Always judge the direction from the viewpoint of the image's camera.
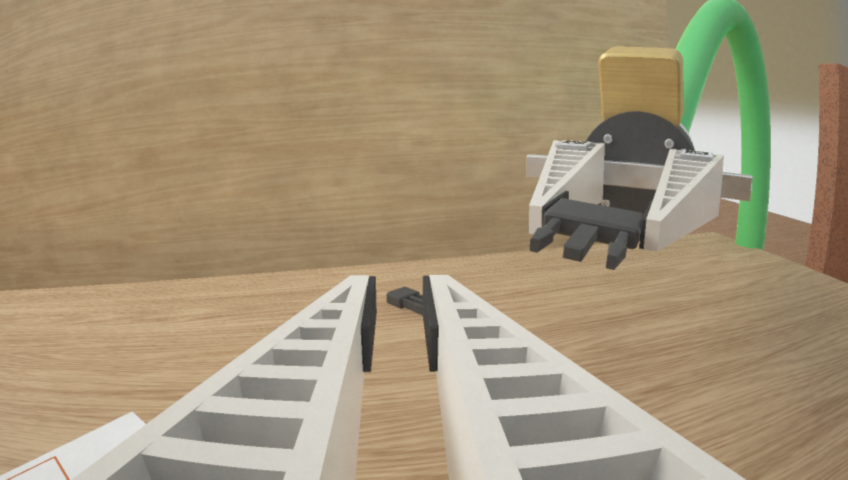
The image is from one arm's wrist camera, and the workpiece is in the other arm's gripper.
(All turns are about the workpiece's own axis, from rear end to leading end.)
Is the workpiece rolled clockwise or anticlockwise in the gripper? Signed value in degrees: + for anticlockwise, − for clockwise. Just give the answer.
-4
